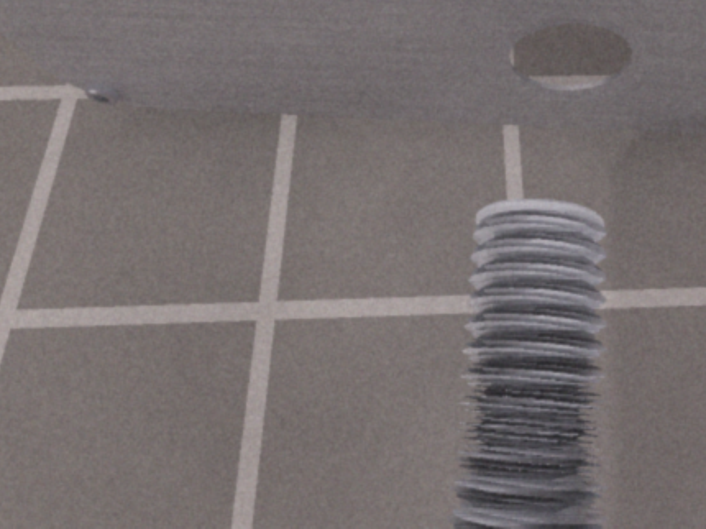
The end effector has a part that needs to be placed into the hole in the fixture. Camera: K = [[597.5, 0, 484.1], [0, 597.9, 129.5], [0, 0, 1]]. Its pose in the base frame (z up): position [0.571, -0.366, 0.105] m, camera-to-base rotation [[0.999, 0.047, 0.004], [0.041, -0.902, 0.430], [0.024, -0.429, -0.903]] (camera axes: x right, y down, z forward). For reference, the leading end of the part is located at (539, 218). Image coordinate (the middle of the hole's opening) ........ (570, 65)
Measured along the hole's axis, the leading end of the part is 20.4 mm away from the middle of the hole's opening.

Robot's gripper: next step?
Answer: Swing the part's back end 2° to the right, pivoting on its leading end. Move the part 4.0 mm to the right and 1.9 mm nearer to the camera. Then guide it straight in.
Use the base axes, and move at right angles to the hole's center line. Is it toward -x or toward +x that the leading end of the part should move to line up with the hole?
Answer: +x
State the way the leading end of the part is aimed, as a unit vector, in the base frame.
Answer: [0.04, 1.00, 0.00]
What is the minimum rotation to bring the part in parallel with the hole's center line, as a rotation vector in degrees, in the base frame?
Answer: [0, 0, 2]
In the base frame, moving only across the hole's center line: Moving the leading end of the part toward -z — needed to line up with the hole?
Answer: no
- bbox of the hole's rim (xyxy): [508, 29, 632, 94]
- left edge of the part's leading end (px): (480, 216)
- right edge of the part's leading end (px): (600, 221)
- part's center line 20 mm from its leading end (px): (531, 399)
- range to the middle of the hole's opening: 8.0 cm
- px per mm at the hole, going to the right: 7.7
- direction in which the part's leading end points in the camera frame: [0.08, -0.90, 0.43]
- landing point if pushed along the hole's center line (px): (539, 73)
